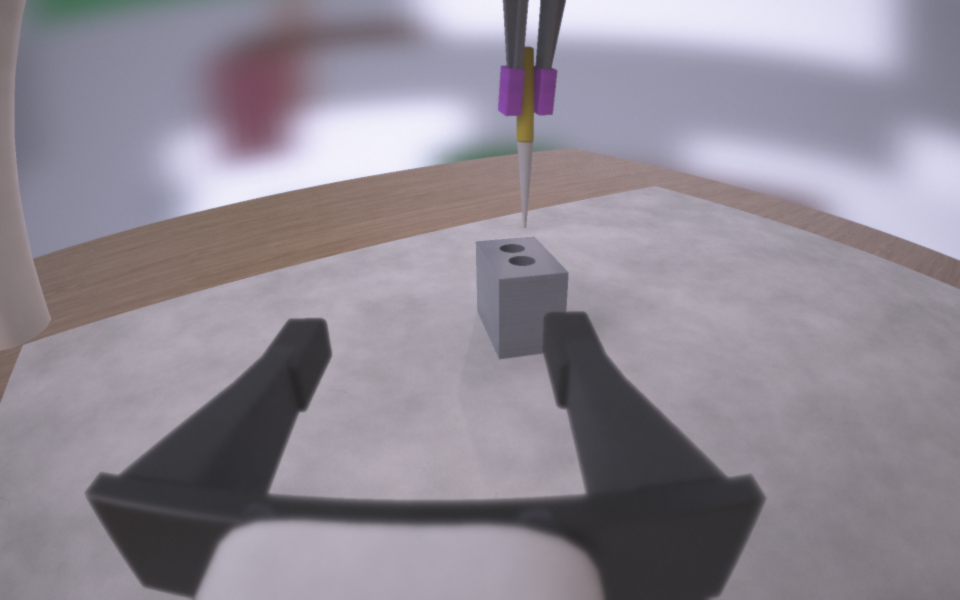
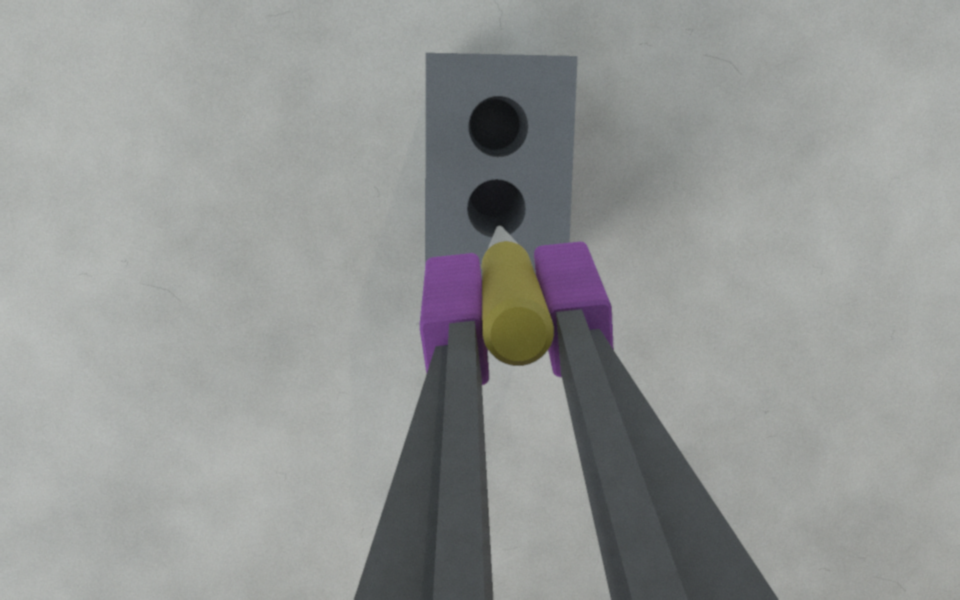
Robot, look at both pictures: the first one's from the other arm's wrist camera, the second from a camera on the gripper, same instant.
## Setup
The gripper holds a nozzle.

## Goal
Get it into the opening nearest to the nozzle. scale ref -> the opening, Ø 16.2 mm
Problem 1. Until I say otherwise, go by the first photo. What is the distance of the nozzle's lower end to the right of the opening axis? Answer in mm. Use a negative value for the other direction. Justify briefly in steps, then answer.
Tip at [524, 227], opening at [522, 260]
Gap along the axis ≈ 21.5 mm
Pushed straight in, it lands at [524, 262]
Its miss has a component of 2.1 px to the right
Scale that way ≈ 1.7 px/mm
Offset = 2.1 / 1.7 = 1.2 mm
Answer: 1.2

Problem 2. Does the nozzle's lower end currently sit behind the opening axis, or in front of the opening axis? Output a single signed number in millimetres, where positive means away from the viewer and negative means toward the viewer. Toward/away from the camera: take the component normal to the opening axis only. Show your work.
Tip at [524, 227], opening at [522, 260]
Gap along the axis ≈ 21.5 mm
Pushed straight in, it lands at [524, 262]
Its miss has a component of 1.6 px toward the viewer
Scale that way ≈ 0.62 px/mm
Offset = 1.6 / 0.62 = 2.6 mm
Answer: -2.6
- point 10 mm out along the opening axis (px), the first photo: [522, 244]
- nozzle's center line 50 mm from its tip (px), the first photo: [525, 140]
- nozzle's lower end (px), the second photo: [499, 229]
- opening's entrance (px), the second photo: [496, 208]
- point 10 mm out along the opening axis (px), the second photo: [497, 213]
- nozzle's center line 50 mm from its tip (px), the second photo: [506, 265]
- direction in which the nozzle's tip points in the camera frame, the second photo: [-0.01, -0.22, 0.97]
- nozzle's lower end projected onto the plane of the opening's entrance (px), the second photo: [497, 219]
